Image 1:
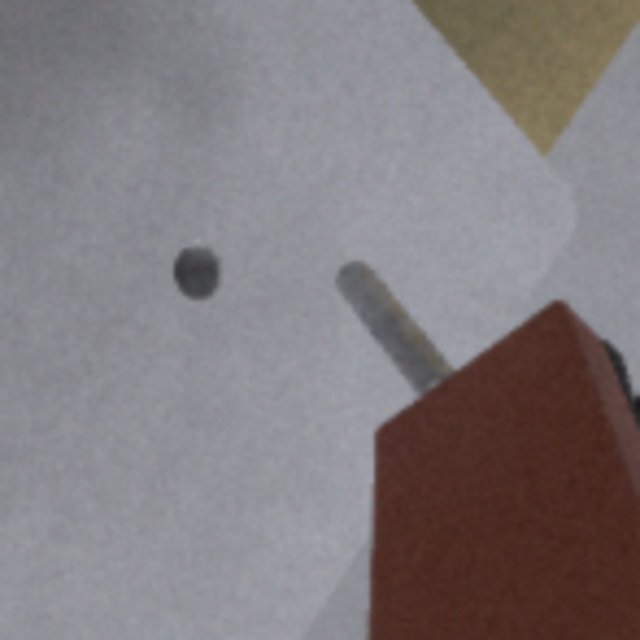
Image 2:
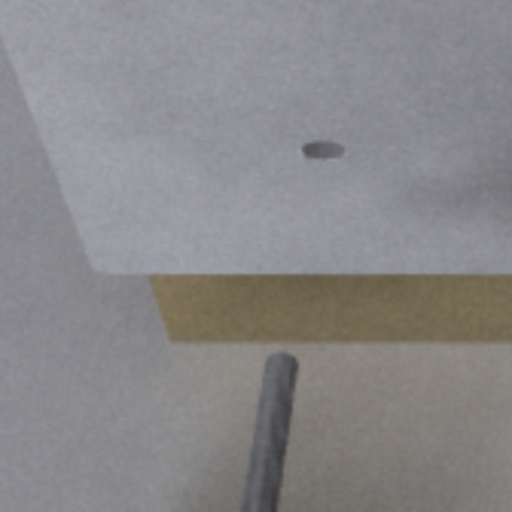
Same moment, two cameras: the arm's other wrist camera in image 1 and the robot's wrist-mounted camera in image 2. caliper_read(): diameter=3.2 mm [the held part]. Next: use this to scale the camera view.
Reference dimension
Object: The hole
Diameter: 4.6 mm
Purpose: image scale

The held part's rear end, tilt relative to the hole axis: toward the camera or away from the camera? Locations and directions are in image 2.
Toward

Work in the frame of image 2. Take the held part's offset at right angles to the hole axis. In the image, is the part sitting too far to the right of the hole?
No

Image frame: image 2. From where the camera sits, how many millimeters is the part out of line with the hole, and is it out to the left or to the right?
2.4 mm, to the left

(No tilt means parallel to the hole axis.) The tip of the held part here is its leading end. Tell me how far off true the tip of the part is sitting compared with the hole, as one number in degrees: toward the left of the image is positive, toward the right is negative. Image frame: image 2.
-3°
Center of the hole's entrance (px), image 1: (198, 271)
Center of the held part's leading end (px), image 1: (354, 278)
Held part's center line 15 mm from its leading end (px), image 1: (406, 344)
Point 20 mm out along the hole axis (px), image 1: (334, 258)
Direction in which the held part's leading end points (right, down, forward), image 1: [-0.25, -0.23, 0.94]
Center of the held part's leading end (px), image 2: (282, 363)
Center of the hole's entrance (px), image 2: (323, 151)
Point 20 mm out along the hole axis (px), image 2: (307, 360)
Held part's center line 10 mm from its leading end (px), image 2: (268, 449)
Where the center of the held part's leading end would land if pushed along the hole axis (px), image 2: (300, 151)
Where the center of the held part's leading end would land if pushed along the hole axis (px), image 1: (216, 290)
